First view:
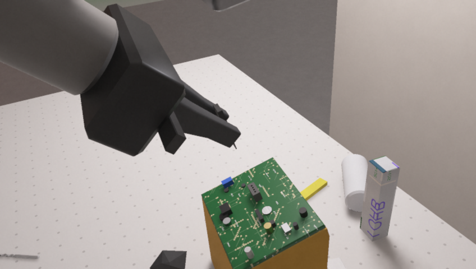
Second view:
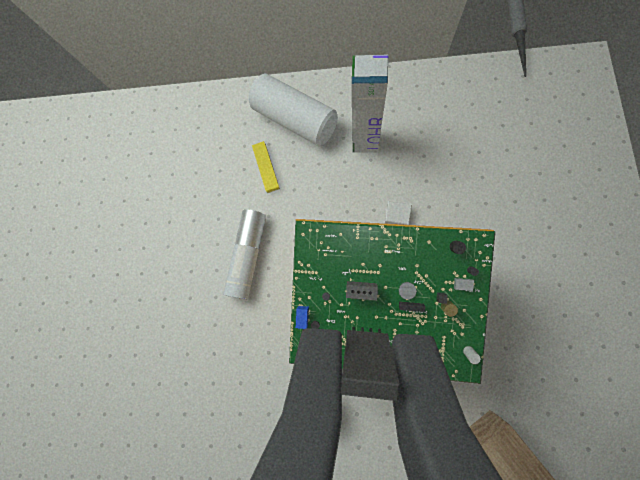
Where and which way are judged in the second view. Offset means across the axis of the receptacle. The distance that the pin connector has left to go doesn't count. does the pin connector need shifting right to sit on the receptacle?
no

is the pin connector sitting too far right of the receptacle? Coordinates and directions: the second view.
yes
